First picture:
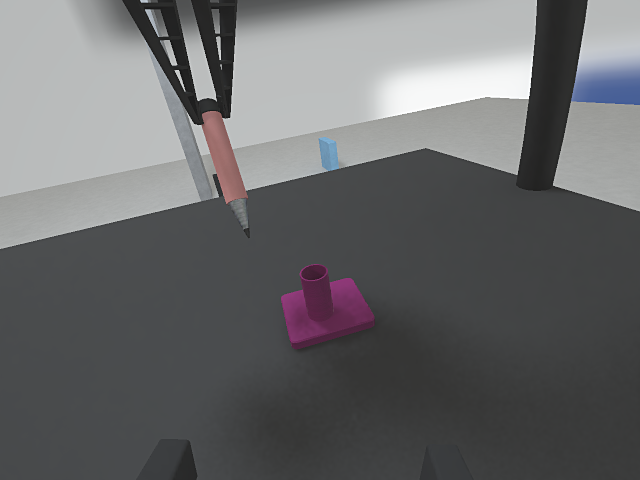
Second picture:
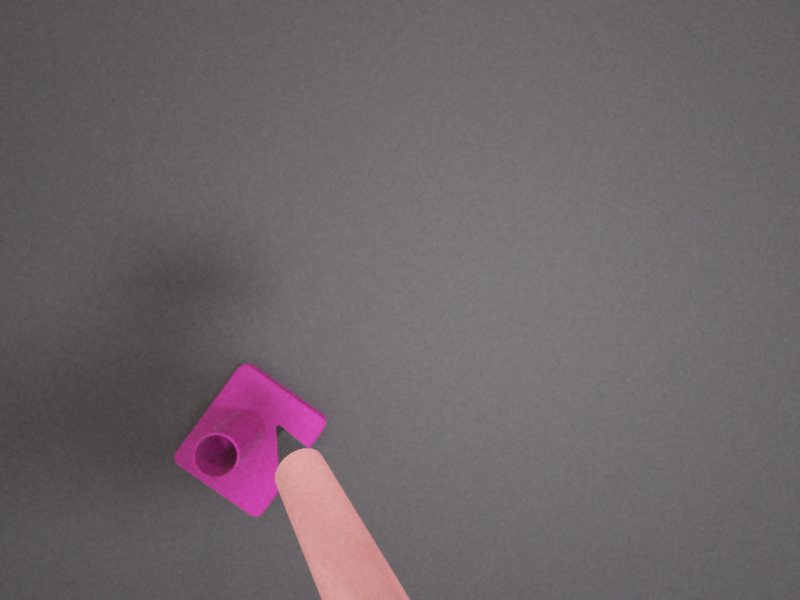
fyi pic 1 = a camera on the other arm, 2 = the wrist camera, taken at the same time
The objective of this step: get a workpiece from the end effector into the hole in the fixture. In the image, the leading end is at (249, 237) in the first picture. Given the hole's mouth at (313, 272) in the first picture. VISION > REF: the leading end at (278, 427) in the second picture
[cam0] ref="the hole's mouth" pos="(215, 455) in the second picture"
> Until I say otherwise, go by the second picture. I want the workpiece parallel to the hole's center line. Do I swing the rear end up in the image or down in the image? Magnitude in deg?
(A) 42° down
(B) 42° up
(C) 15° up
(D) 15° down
C
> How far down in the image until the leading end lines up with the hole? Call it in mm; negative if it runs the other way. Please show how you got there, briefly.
Leading end at (278, 427), hole at (215, 455)
Gap along the axis ≈ 33.4 mm
Pushed straight in, it lands at (296, 405)
Its miss has a component of 49.5 px up in the image
Scale that way ≈ 2.09 px/mm
Offset = 49.5 / 2.09 = 23.7 mm
Final answer: 23.7
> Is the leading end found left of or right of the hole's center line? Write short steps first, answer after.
Leading end at (278, 427), hole at (215, 455)
Gap along the axis ≈ 33.4 mm
Pushed straight in, it lands at (296, 405)
Its miss has a component of 80.7 px right
Scale that way ≈ 2.13 px/mm
Offset = 80.7 / 2.13 = 37.9 mm
Final answer: right
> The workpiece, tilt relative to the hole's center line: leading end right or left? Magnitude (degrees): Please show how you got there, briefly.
Leading end at (278, 427)
50 mm back along its center line: (322, 514)
If it were straight, that would be at (228, 485)
The difference has a component of 86.0 px right
At about 3.65 px/mm, that's 86.0 / 3.65 = 23.6 mm
Its rear end leans asin(23.6 / 50) = 28° that way, so its leading end points left
Final answer: left, 28°
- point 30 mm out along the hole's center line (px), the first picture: (307, 239)
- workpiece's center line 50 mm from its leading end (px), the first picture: (229, 175)
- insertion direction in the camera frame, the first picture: [0.13, 0.86, 0.49]
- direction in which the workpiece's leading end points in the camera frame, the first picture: [0.31, 0.95, -0.03]
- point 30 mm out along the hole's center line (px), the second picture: (184, 484)
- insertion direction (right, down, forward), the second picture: [-0.04, 0.00, 1.00]
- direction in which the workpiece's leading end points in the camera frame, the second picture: [-0.51, -0.25, 0.82]
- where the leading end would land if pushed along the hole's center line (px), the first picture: (259, 273)
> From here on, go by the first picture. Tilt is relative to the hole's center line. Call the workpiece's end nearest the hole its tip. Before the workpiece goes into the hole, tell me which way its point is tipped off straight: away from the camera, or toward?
Toward
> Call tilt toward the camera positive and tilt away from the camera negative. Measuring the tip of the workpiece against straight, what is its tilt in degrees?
+32°
